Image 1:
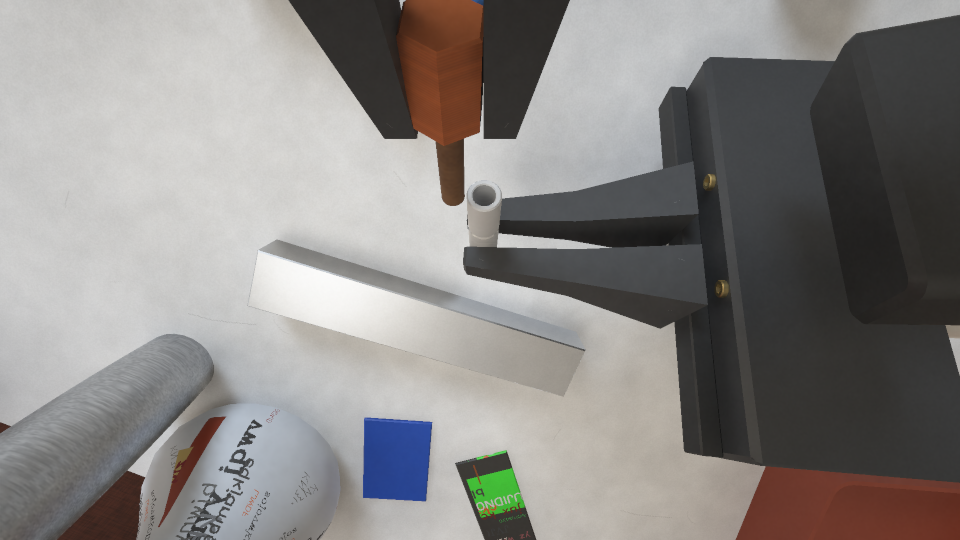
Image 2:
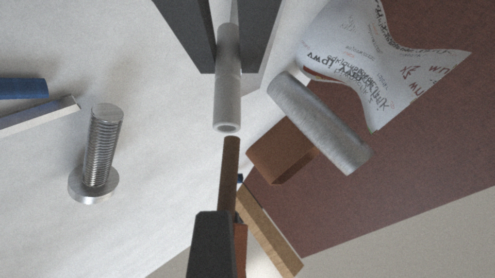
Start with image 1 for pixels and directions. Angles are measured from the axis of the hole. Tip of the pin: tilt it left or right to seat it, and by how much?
Right by 2°
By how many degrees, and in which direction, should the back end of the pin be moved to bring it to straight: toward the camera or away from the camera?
4°, toward the camera
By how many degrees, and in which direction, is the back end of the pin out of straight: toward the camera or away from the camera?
4°, away from the camera
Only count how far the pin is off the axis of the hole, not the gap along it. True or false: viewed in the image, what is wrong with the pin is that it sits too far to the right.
False
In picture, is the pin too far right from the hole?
No
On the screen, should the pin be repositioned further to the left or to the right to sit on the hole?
It should be repositioned further to the right.
